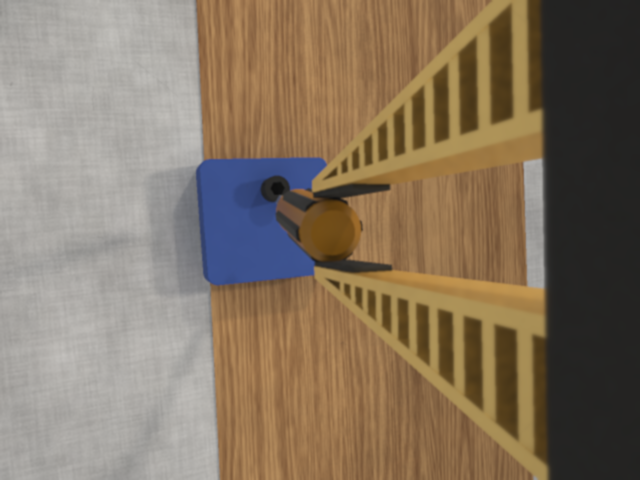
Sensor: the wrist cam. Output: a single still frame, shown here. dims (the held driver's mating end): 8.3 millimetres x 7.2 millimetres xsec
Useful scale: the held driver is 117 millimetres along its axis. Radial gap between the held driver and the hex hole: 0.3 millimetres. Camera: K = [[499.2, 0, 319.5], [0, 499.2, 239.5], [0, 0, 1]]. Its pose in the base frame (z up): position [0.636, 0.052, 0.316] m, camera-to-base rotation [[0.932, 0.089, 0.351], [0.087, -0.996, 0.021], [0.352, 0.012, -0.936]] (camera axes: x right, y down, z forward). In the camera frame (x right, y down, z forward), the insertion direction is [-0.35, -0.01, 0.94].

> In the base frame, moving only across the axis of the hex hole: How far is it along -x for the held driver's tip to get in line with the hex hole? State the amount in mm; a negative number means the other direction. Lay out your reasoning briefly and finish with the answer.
Move toward the bottom of the picture ≈ -8.3 mm, along [0.36, -0.93, 0.00]
Move to the far side ≈ 5.5 mm, along [0.93, 0.36, 0.00]
x: -8.3 × 0.36 + 5.5 × 0.93 = 2.1 mm
Final answer: -2.1
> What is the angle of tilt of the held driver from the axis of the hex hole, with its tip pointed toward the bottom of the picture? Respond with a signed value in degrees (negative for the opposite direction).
-6
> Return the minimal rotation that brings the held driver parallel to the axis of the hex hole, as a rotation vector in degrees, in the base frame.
[-9, 7, 0]
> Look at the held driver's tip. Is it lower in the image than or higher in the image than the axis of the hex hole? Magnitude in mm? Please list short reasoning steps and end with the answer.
Tip at (282, 202), hex hole at (277, 188)
Gap along the axis ≈ 21.3 mm
Pushed straight in, it lands at (272, 204)
Its miss has a component of 14.1 px toward the bottom of the picture
Scale that way ≈ 1.7 px/mm
Offset = 14.1 / 1.7 = 8.3 mm
Final answer: lower, 8.3 mm
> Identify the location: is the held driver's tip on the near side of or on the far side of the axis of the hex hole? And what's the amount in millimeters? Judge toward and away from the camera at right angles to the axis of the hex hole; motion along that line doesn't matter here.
near side, 5.5 mm
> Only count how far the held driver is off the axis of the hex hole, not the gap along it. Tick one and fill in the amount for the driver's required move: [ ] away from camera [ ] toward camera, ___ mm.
Away from camera, 5.5 mm
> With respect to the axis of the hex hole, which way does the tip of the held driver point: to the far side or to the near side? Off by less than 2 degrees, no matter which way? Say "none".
far side
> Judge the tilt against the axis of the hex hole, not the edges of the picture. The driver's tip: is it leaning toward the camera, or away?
away
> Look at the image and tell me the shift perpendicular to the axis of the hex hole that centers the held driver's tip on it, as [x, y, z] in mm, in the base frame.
[2.1, 9.7, 0.0]
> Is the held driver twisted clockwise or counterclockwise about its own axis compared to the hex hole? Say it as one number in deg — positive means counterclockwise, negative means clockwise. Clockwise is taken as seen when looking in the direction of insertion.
-3
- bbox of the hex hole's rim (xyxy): [270, 181, 284, 195]
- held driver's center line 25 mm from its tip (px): (289, 206)
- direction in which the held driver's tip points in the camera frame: [-0.21, -0.16, 0.96]
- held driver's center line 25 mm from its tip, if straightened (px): (296, 199)
